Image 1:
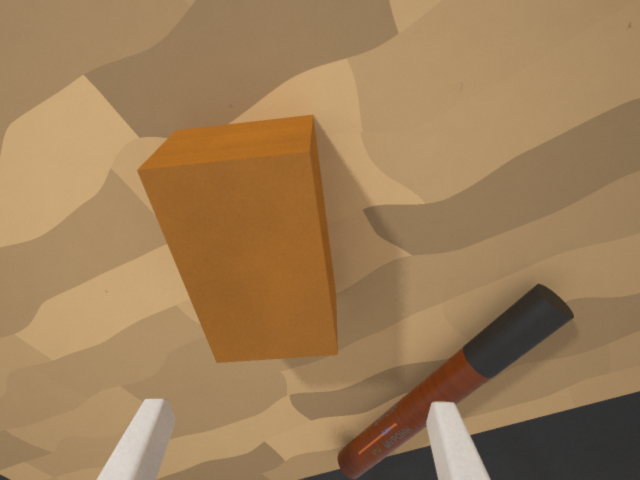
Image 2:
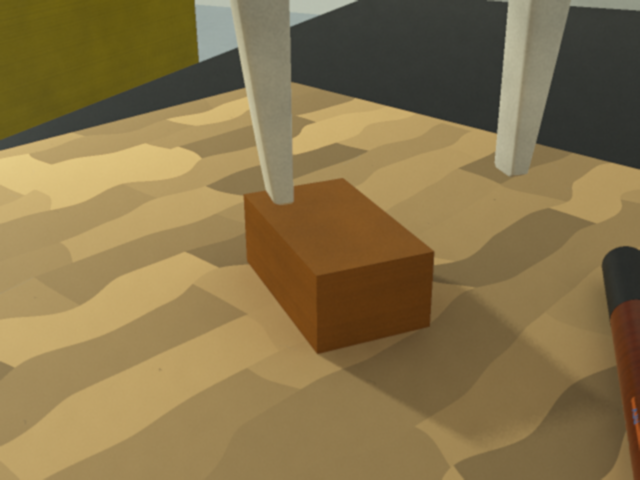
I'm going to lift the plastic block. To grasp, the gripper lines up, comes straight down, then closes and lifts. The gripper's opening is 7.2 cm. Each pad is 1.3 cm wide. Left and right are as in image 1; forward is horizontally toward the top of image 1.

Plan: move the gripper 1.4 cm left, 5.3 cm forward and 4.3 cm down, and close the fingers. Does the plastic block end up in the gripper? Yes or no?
Yes

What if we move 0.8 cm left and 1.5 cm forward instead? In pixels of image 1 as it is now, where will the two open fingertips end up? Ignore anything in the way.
(129, 376) and (406, 379)

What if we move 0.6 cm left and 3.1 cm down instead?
(183, 326) and (391, 328)

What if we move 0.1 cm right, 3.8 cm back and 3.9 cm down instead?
(224, 375) and (397, 377)

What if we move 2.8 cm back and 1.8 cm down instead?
(205, 406) and (405, 409)
